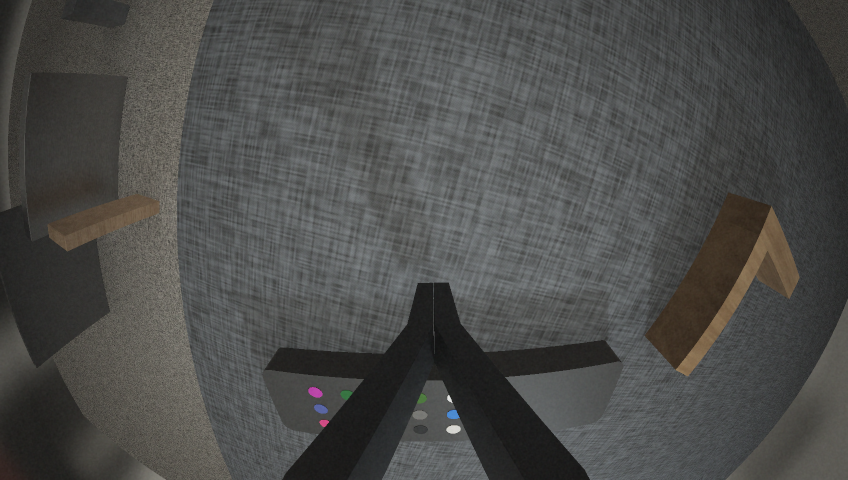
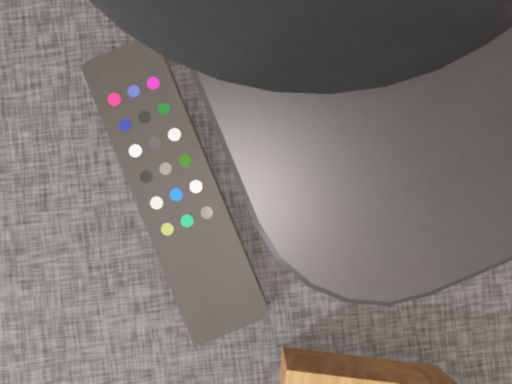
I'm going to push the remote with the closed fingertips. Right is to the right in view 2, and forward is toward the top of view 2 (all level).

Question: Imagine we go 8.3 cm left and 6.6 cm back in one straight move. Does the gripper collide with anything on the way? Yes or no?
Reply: Yes
